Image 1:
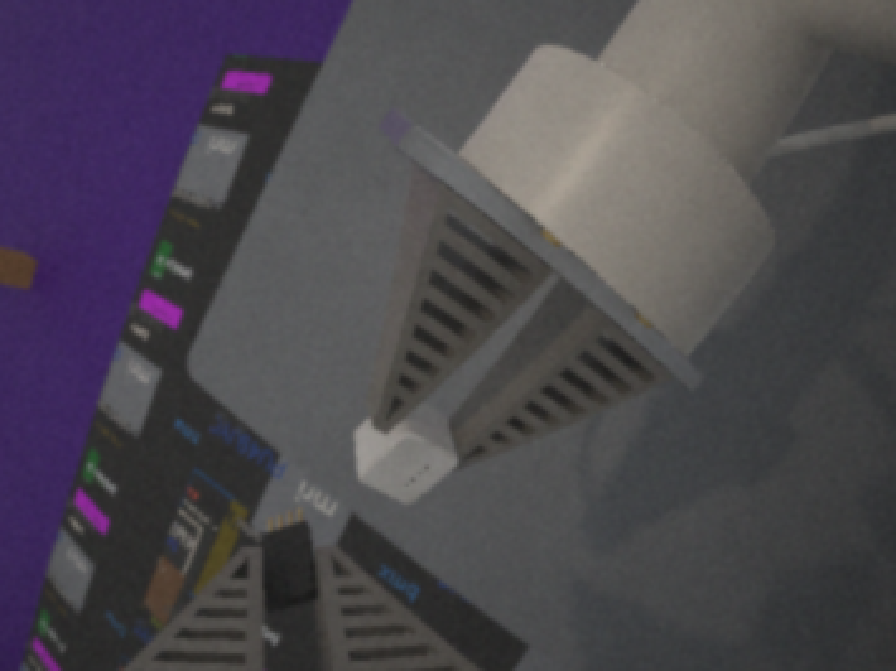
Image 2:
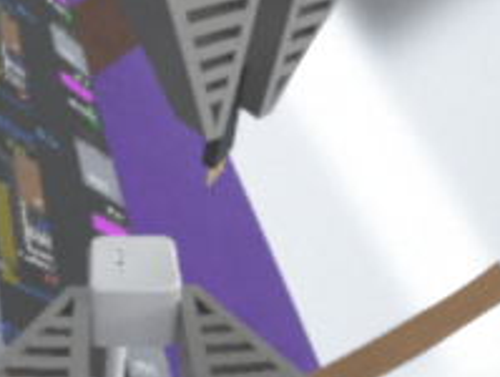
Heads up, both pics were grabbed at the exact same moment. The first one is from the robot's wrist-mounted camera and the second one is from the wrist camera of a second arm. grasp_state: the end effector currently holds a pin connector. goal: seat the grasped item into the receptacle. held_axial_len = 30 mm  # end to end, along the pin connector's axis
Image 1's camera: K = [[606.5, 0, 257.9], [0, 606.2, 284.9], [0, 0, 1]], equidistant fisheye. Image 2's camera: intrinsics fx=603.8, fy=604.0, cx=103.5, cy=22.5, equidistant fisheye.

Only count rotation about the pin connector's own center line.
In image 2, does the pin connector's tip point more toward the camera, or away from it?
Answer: away
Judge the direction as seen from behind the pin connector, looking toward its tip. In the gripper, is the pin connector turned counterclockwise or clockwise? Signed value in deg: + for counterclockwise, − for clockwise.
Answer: 23
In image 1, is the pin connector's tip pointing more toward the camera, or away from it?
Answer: away
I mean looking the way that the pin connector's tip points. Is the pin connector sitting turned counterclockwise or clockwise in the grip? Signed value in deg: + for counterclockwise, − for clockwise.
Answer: 23
